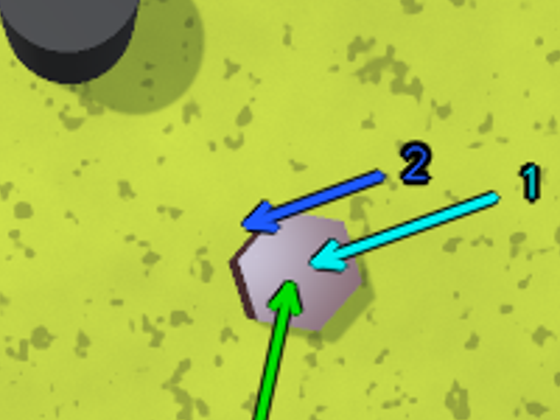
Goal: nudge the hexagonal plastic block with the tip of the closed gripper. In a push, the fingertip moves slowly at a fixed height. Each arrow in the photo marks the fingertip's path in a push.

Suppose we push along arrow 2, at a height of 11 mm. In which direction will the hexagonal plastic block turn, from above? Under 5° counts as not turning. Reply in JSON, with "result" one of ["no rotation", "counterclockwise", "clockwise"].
{"result": "counterclockwise"}
